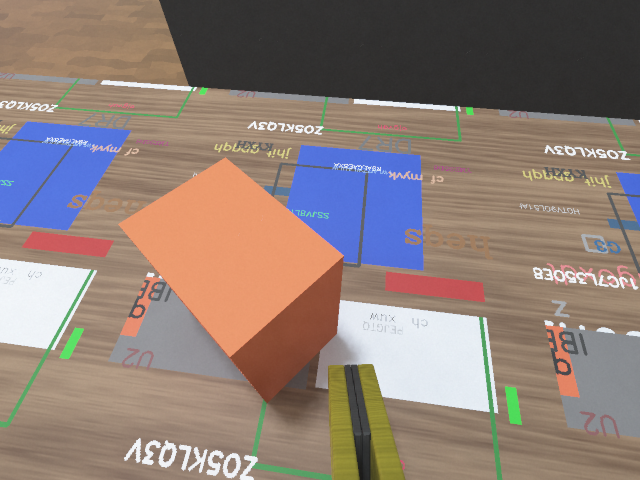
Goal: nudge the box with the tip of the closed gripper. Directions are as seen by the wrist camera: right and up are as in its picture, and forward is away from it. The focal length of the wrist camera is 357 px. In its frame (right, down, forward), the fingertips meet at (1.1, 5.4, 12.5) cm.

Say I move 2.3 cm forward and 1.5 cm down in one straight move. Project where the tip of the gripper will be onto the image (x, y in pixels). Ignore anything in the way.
(346, 405)

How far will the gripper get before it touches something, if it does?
All the way

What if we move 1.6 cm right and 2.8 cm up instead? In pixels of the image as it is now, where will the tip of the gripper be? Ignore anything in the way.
(396, 313)

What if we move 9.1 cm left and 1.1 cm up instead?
(92, 360)
